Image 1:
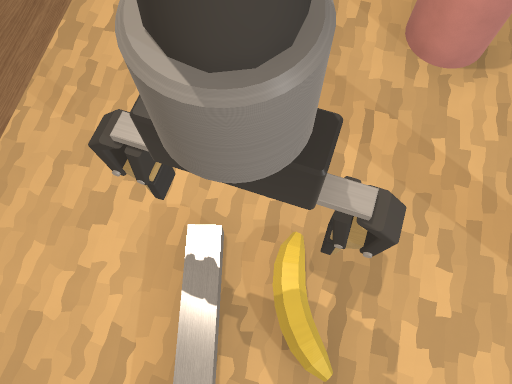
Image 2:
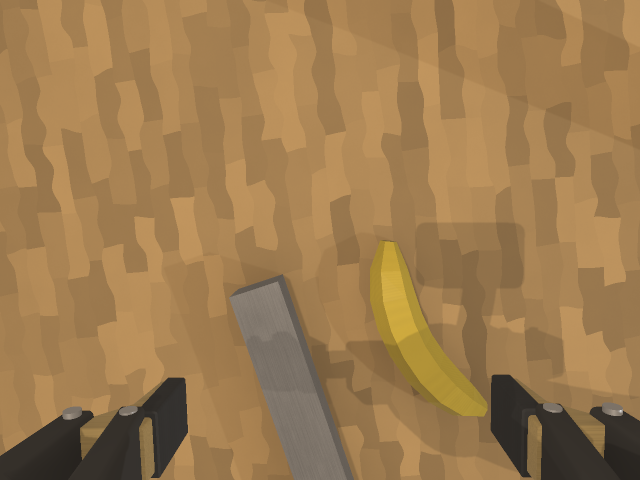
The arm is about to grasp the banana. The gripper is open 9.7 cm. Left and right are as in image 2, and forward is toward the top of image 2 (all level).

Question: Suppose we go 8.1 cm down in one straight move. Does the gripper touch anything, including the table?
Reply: No
